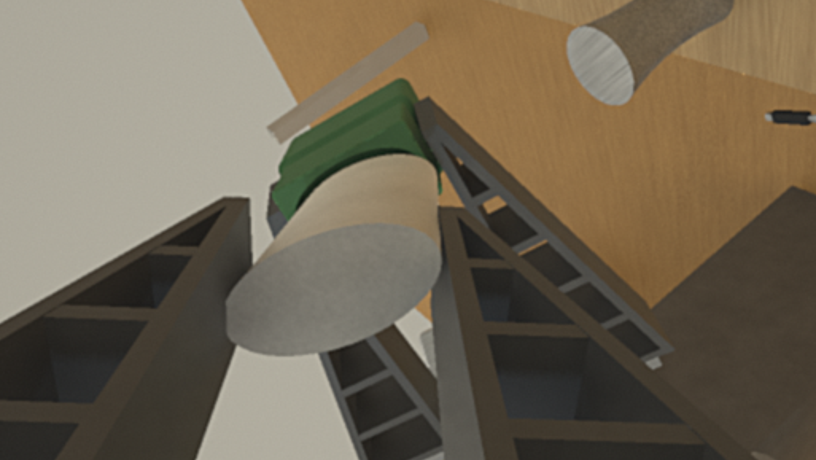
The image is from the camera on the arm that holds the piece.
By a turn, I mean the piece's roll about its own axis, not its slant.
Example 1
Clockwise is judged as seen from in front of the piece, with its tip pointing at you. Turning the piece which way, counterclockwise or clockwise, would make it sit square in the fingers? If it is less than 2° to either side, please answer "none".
Counterclockwise

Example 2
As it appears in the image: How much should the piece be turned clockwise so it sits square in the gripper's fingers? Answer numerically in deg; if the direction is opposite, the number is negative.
+25

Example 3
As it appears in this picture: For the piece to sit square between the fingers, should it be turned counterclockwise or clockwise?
Clockwise
